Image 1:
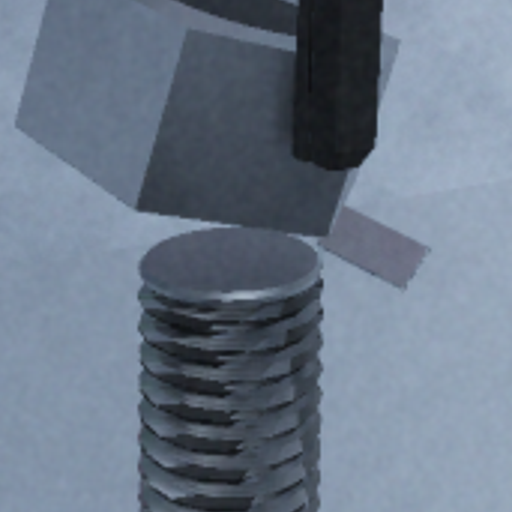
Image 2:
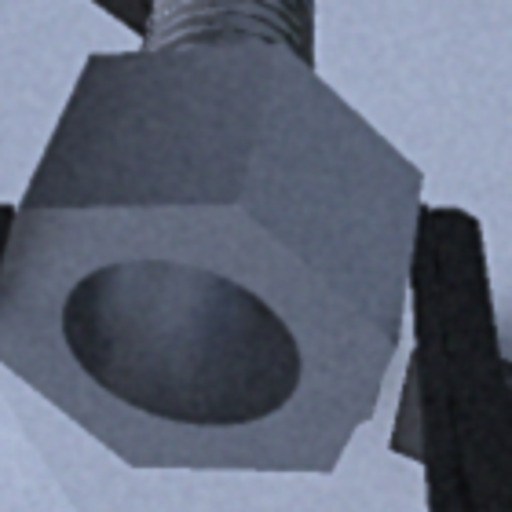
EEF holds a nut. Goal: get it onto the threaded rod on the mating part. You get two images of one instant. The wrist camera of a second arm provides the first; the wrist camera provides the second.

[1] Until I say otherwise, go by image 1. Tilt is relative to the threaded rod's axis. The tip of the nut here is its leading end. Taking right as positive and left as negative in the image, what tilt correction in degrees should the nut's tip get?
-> 16°

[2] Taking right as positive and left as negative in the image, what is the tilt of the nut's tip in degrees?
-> -16°

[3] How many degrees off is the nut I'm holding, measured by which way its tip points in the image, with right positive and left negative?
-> -16°

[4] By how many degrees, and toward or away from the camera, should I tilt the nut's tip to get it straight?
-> 3 degrees, toward the camera.

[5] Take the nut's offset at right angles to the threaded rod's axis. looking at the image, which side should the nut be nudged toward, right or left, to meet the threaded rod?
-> right

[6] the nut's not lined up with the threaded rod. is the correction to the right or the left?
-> to the right

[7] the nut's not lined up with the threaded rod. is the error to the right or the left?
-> to the left
